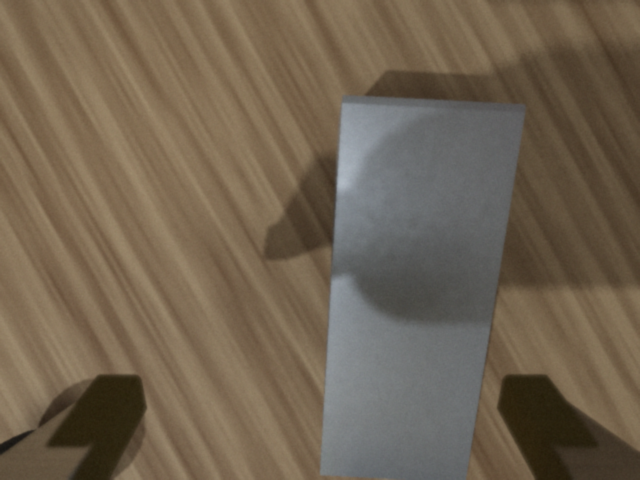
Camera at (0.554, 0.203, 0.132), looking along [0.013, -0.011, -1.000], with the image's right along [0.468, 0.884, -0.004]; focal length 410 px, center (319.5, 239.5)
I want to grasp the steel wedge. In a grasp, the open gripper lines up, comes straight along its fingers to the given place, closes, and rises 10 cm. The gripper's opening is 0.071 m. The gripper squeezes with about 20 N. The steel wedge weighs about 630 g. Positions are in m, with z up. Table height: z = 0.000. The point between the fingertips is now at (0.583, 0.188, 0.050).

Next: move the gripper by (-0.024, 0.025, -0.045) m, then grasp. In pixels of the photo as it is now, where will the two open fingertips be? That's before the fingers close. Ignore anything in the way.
(240, 229) and (470, 229)

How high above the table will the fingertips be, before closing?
0.006 m

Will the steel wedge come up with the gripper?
No.
